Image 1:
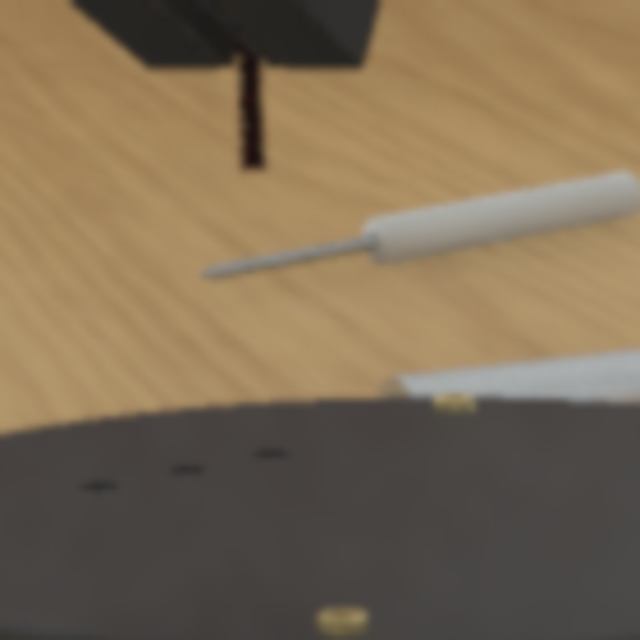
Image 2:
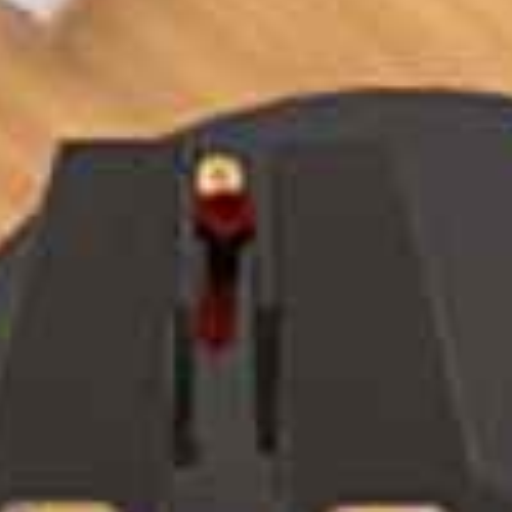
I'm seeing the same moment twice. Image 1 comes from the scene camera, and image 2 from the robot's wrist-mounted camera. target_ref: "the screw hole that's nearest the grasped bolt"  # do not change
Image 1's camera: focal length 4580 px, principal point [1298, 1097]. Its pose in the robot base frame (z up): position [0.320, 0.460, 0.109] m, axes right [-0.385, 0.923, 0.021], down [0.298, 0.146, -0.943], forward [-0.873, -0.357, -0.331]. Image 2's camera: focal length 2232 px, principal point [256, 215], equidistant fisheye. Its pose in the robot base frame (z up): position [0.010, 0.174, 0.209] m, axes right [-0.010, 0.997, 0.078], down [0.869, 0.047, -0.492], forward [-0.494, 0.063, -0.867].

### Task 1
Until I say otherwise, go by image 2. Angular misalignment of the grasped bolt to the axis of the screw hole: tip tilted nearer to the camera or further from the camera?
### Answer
Nearer
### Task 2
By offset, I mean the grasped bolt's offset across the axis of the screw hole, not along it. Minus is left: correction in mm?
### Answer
-1.7 mm
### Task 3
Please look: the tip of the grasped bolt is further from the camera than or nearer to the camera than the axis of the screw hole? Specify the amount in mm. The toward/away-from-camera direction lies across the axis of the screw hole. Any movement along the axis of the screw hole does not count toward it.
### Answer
Nearer, 2.3 mm
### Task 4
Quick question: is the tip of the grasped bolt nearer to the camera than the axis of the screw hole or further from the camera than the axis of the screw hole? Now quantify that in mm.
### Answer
Nearer, 2.3 mm
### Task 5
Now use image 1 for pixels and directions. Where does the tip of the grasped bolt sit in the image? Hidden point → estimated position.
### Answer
[253, 170]
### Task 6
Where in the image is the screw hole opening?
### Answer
[271, 454]
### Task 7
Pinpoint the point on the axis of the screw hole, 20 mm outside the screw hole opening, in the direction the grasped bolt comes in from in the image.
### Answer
[261, 261]
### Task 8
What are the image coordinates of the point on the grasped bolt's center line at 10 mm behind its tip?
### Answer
[249, 69]
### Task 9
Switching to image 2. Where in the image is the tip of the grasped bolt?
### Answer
[215, 338]
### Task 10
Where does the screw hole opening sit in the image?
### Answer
[182, 451]
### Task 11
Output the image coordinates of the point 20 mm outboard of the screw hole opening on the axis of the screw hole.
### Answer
[193, 360]
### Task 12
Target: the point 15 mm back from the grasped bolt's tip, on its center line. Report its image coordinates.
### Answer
[223, 243]
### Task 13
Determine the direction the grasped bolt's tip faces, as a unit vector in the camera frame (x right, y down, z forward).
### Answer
[-0.06, 0.54, 0.84]
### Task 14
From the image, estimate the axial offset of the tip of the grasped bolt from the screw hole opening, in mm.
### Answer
29.7 mm
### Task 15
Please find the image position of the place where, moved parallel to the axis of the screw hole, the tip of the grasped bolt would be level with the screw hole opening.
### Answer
[196, 475]
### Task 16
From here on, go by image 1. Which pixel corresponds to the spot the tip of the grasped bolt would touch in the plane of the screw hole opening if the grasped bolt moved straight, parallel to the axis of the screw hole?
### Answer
[269, 459]
